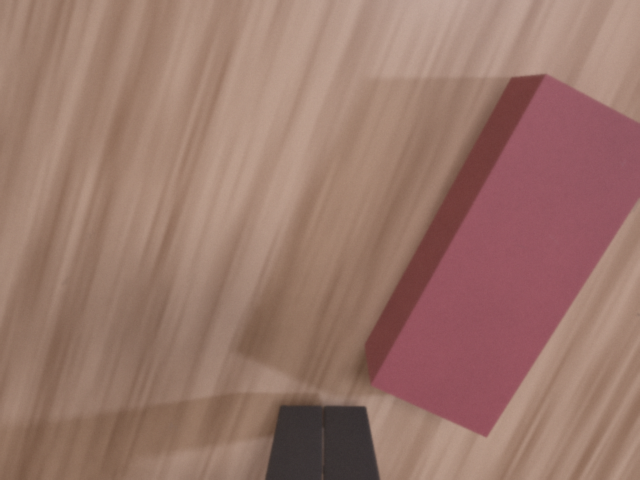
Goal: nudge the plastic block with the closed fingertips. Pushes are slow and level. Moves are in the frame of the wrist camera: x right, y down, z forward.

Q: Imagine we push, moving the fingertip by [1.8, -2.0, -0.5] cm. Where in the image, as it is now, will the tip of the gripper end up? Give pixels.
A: [405, 338]

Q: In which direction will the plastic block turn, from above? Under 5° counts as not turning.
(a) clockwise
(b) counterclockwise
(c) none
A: c
